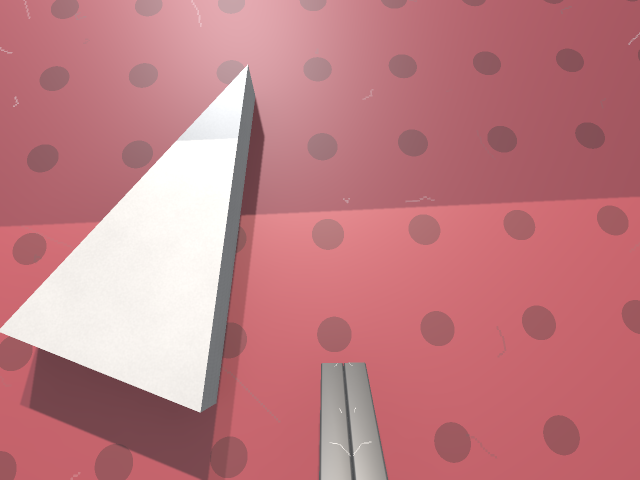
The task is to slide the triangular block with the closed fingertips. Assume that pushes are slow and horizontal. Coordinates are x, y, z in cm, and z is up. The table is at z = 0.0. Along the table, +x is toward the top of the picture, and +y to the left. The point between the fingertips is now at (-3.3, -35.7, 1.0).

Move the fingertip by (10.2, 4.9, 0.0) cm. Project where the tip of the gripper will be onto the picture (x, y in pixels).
(219, 114)

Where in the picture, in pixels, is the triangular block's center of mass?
(165, 259)

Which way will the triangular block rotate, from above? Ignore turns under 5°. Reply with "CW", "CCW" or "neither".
CCW
